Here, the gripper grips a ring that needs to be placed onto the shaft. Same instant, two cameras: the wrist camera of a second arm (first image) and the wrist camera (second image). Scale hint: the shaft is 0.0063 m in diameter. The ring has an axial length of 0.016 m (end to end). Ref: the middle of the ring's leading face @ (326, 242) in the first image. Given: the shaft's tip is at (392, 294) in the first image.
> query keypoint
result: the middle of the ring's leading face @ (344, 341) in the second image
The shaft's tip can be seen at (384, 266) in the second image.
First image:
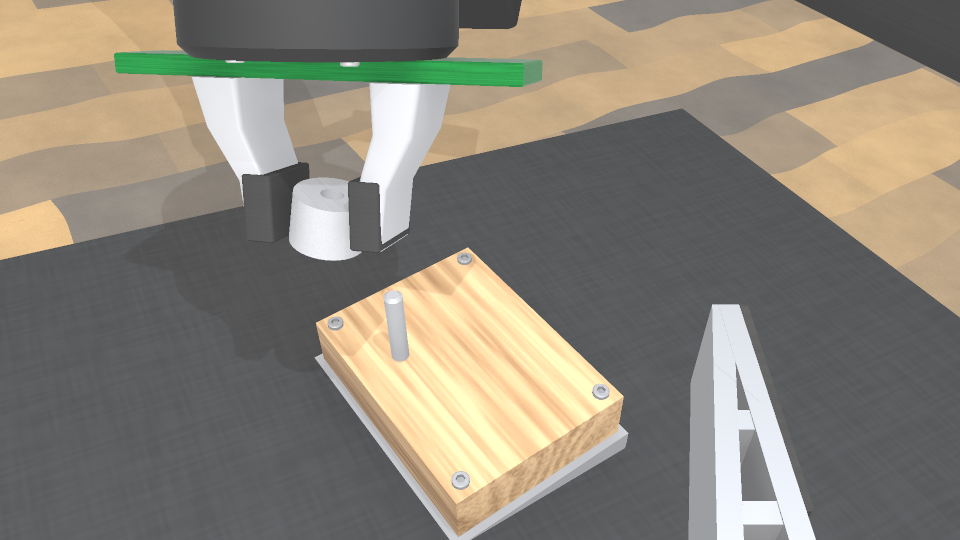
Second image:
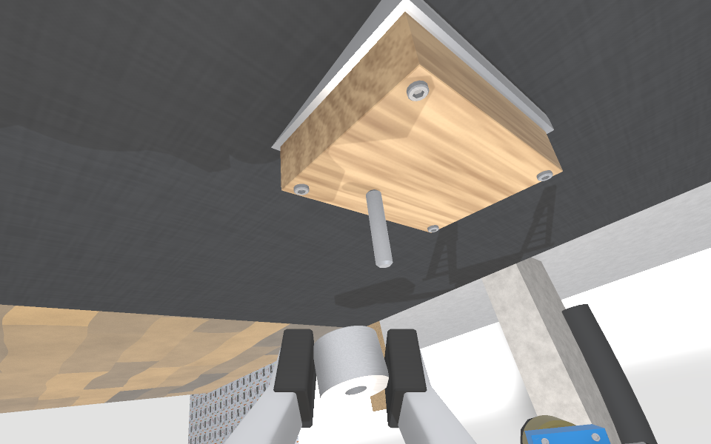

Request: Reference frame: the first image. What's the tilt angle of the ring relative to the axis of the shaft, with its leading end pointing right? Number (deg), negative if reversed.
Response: -15

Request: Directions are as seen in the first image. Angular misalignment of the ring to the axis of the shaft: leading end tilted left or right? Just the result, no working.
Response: left

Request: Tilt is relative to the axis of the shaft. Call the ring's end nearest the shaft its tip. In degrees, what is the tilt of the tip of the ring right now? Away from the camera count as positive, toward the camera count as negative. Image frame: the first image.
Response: -12°
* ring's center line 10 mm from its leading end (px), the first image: (330, 213)
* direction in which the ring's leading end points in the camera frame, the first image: [-0.19, 0.85, 0.49]
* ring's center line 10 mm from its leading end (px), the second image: (351, 370)
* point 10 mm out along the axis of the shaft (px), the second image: (389, 293)
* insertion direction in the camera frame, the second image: [-0.11, -0.90, 0.42]
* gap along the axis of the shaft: 2.42 cm
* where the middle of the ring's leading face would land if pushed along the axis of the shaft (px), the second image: (338, 275)
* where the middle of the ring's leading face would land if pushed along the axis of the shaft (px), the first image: (337, 296)

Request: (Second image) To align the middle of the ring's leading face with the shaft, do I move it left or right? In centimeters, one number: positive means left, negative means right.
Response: -1.76

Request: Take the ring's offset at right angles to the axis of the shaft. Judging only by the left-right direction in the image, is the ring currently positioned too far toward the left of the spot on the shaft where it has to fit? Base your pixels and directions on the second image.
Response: Yes
